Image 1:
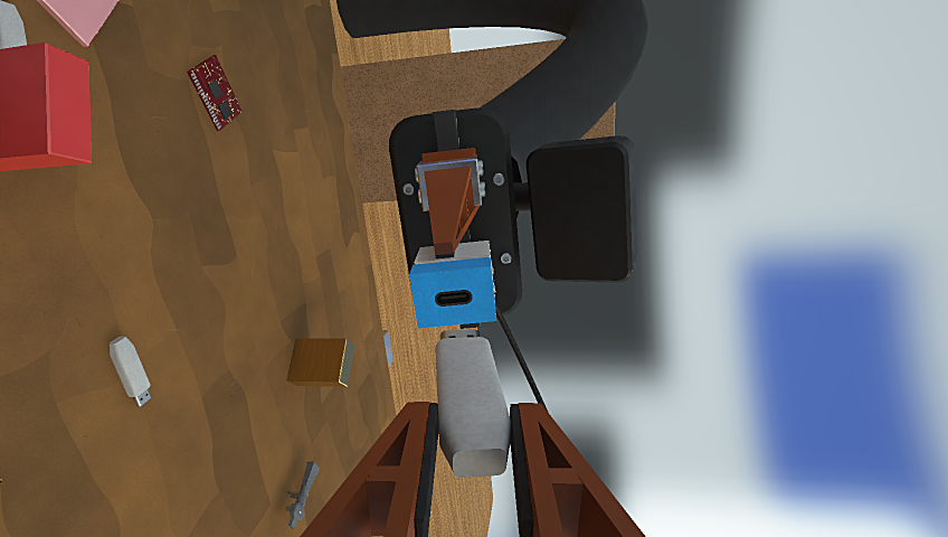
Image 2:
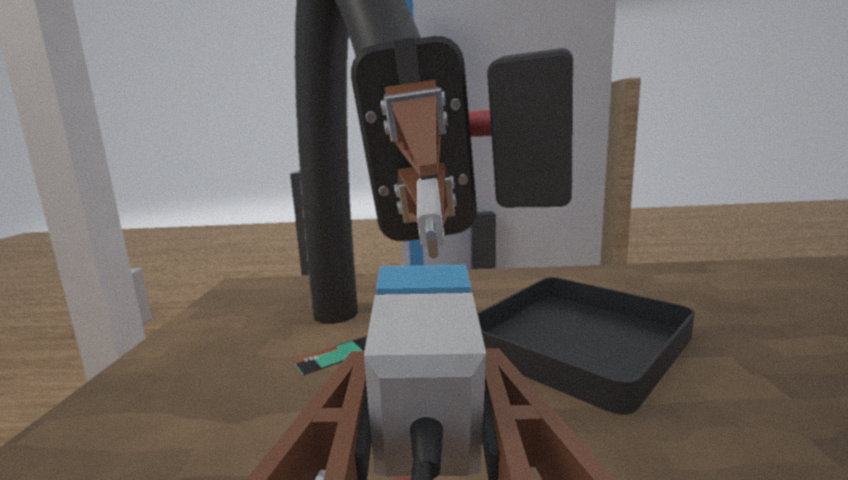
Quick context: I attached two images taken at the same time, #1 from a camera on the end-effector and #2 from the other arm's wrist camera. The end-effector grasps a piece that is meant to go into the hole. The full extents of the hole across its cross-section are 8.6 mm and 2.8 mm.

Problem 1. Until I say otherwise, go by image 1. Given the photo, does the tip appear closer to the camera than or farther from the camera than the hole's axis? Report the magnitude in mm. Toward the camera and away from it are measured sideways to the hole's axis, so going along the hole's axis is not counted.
2.9 mm closer
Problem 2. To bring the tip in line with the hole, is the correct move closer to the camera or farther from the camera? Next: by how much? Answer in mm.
2.9 mm farther
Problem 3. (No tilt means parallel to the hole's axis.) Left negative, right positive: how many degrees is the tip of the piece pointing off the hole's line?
-5.9°
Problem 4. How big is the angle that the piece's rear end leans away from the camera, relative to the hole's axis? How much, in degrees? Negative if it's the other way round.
-1.0
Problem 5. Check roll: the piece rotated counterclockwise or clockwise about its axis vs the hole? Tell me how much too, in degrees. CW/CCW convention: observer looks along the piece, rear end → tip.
6.4 deg clockwise
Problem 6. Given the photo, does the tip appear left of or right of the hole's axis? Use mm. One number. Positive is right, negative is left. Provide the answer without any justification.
+2.4
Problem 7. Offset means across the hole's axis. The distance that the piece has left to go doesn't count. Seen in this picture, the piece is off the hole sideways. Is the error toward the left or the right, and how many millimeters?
Toward the right, 2.4 mm
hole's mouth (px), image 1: [453, 298]
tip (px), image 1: [460, 335]
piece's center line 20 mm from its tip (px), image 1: [468, 388]
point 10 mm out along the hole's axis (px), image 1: [451, 314]
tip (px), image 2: [432, 244]
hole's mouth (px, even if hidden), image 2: [424, 315]
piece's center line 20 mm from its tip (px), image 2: [429, 209]
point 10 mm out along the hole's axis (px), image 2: [423, 289]
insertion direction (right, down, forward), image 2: [-0.01, 0.39, -0.92]
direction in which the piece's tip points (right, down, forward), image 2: [0.00, 0.48, -0.88]
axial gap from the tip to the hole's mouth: 26.3 mm
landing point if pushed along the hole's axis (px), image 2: [436, 302]
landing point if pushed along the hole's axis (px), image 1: [463, 288]
